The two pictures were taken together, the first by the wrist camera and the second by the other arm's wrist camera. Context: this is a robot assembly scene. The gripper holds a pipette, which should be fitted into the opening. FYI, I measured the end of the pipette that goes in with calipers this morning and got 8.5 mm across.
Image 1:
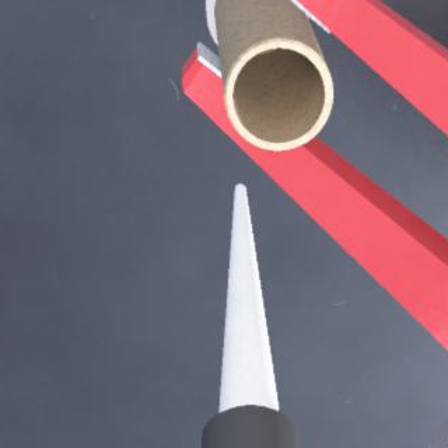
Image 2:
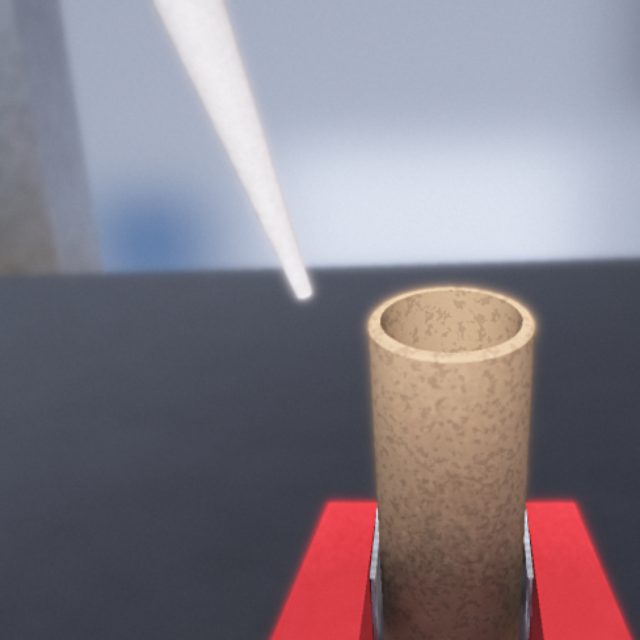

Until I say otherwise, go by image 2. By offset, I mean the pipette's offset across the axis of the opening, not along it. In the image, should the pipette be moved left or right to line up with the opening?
Right
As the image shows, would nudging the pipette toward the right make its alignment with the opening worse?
No
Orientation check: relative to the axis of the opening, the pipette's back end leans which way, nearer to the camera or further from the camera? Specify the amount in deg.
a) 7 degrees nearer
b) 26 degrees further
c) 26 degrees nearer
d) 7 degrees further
a
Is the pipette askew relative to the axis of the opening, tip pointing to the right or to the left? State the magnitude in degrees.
Right, 14 degrees
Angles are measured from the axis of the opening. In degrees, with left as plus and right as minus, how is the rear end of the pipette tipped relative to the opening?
+14°
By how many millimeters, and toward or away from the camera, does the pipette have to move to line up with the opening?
1.9 mm away from the camera.
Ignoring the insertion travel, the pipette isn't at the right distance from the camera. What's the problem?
It's too close to the camera.
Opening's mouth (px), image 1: (279, 96)
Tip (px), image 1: (240, 188)
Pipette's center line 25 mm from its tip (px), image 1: (244, 295)
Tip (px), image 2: (304, 294)
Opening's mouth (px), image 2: (451, 319)
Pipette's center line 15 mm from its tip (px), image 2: (247, 150)
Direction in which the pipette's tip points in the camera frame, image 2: [0.22, 0.71, 0.67]
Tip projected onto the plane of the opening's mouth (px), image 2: (307, 332)
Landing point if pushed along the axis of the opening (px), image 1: (239, 179)
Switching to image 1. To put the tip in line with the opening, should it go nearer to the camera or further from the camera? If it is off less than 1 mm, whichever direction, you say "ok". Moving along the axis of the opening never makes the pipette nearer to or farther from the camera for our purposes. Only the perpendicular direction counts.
Nearer
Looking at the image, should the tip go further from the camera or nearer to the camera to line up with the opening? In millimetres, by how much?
Nearer, 11.8 mm
